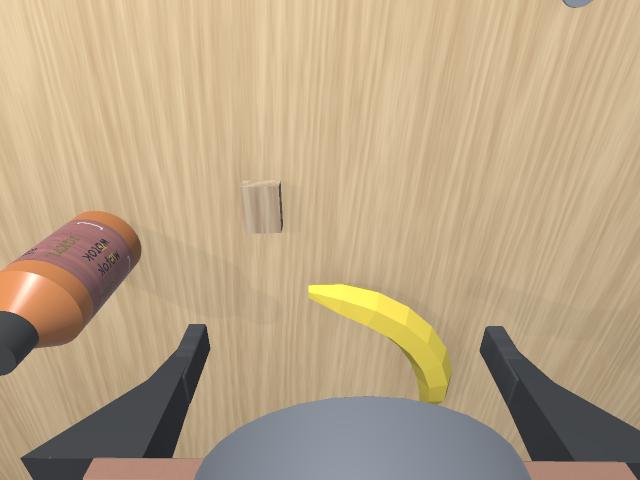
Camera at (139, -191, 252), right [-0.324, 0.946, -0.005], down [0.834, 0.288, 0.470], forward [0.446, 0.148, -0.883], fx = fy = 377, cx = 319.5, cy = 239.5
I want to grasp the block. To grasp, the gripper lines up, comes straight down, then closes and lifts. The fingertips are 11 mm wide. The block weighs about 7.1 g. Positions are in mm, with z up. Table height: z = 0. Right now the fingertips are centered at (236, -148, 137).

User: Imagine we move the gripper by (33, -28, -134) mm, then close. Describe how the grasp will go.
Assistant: It slips out as the fingers close.
